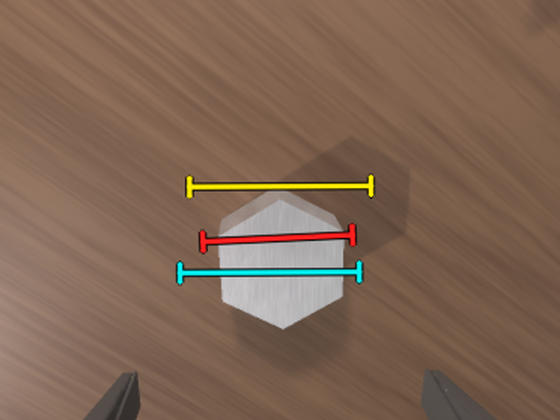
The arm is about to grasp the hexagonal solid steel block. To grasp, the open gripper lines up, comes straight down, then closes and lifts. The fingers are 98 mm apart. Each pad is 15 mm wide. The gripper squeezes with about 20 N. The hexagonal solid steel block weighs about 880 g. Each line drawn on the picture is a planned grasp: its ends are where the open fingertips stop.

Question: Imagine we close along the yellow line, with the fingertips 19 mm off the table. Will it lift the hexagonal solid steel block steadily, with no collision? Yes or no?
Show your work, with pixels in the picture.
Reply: Open fingertips: [189, 186] and [371, 185]
Way in: clear.
The fingers overlap it by 9 mm from their tips.
They meet a corner or a slope.
That's too steep for friction to hold.
Answer: No
